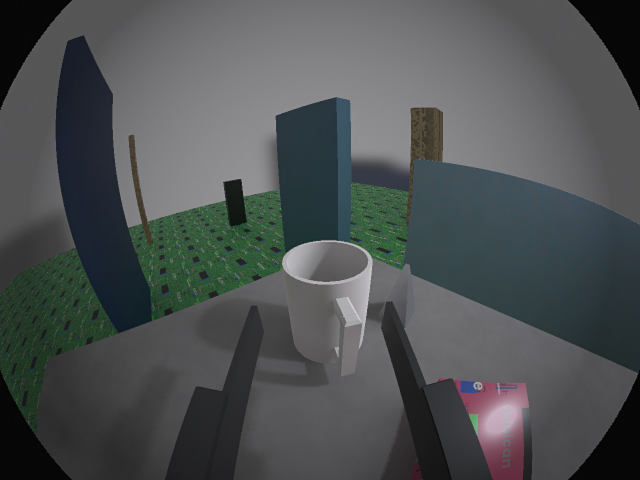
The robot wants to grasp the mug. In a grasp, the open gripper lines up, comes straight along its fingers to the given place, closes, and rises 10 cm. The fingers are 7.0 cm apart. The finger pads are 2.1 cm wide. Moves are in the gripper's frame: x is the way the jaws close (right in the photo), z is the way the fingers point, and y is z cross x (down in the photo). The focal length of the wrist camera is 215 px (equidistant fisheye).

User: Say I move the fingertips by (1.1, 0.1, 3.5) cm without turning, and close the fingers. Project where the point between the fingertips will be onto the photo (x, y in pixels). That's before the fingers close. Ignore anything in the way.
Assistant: (337, 283)

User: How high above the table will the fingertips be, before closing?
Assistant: 9.5 cm

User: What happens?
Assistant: A finger catches its edge, and pushes it aside.

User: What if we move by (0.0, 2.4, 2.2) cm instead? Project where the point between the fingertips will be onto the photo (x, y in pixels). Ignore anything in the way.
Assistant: (322, 321)

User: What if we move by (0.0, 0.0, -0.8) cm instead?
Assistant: (322, 329)

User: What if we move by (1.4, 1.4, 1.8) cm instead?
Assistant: (343, 313)

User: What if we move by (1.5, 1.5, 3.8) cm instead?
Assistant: (341, 296)

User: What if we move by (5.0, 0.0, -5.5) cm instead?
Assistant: (443, 391)

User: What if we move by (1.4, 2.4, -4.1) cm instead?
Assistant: (351, 401)

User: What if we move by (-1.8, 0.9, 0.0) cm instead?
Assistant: (291, 329)
